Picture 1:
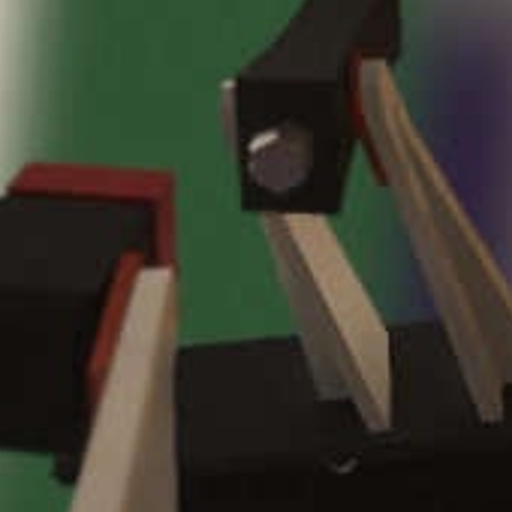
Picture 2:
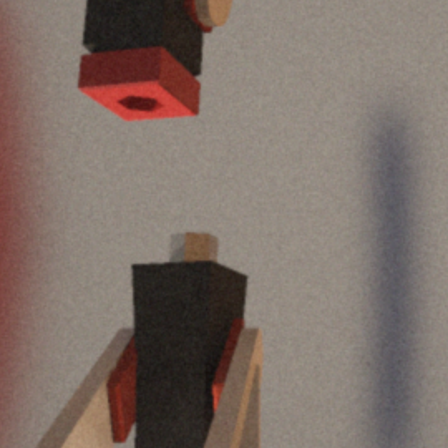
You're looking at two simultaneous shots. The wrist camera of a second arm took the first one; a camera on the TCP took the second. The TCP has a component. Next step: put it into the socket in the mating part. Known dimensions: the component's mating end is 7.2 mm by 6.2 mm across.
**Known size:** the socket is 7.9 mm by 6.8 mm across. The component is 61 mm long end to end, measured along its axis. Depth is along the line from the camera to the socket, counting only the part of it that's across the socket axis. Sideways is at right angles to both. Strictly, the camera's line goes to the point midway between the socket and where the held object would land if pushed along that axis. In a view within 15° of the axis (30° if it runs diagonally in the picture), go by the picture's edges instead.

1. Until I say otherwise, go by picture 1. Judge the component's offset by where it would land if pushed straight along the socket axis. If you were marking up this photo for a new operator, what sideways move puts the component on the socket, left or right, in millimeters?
Left, 11.6 mm
